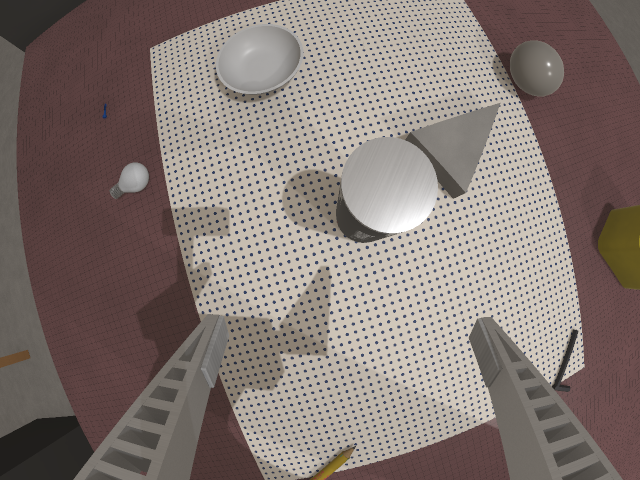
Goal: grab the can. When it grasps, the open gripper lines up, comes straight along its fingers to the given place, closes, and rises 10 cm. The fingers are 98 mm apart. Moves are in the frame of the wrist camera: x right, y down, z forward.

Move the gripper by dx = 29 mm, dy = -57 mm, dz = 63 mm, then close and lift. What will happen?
It's held firmly, and lifts cleanly.

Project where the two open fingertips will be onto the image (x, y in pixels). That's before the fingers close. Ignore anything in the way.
(307, 199) and (469, 204)

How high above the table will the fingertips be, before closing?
118 mm

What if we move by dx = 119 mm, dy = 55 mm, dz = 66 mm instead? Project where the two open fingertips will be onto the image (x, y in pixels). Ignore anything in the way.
(447, 375) and (559, 359)

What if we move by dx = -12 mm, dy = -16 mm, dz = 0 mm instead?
(196, 284) and (448, 290)

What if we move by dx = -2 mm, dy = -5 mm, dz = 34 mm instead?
(242, 297) and (439, 300)

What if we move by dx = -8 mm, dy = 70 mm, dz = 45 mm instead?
(244, 416) and (412, 419)

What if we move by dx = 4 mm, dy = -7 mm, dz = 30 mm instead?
(252, 295) and (453, 298)

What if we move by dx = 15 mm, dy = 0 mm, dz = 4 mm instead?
(264, 324) and (497, 322)

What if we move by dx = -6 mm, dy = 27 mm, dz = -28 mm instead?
(194, 418) and (480, 421)

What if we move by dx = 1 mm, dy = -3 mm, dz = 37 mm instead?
(249, 299) and (442, 302)
